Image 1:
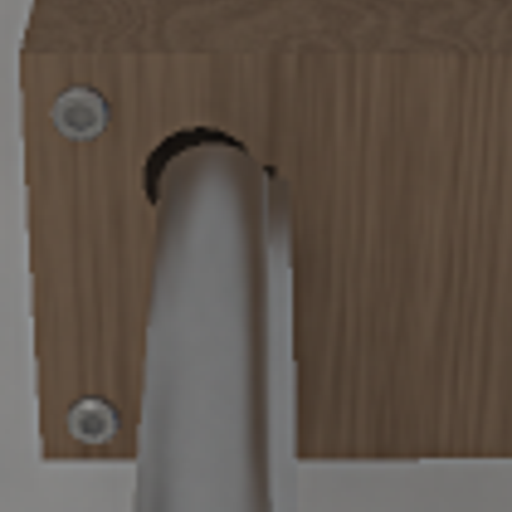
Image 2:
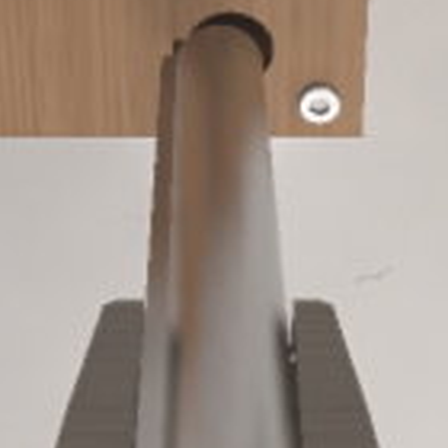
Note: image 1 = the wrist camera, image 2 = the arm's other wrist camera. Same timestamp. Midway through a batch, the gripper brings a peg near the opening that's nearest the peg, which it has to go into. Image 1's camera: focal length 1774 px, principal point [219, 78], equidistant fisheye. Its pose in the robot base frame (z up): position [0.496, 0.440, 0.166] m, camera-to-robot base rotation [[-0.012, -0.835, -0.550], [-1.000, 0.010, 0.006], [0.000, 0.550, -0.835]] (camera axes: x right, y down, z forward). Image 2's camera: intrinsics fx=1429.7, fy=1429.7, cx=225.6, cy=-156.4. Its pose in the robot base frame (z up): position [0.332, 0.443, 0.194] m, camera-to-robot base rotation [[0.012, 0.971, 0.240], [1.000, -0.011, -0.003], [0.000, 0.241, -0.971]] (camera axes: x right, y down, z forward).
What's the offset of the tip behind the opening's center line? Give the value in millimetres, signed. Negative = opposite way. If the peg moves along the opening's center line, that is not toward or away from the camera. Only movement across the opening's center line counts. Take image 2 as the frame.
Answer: 0

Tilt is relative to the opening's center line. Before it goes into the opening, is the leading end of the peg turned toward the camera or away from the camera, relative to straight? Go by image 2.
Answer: away

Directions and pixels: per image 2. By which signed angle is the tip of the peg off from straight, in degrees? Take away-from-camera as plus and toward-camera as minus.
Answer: +8°

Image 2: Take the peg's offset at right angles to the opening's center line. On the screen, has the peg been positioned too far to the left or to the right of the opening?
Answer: It has been positioned too far to the left.

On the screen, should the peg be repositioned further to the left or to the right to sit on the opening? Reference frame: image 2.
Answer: It should be repositioned further to the right.

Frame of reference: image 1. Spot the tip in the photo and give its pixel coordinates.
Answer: [214, 186]

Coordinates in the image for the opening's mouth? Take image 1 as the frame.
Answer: [200, 179]

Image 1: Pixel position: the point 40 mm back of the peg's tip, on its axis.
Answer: [204, 498]

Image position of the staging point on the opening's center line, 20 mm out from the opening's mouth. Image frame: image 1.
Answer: [198, 287]

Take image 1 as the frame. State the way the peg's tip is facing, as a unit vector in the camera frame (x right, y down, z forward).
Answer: [0.02, -0.53, 0.85]

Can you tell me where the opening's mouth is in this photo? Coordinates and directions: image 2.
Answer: [230, 49]

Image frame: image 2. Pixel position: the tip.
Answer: [219, 63]

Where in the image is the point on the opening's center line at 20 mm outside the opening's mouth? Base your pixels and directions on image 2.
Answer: [230, 150]

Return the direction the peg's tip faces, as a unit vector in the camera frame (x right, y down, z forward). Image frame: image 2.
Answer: [-0.02, -0.27, 0.96]

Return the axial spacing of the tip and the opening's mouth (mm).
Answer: 2 mm

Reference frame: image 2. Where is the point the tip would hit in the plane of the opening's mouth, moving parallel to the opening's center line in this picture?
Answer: [219, 52]

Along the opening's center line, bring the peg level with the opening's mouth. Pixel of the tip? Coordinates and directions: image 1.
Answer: [214, 175]
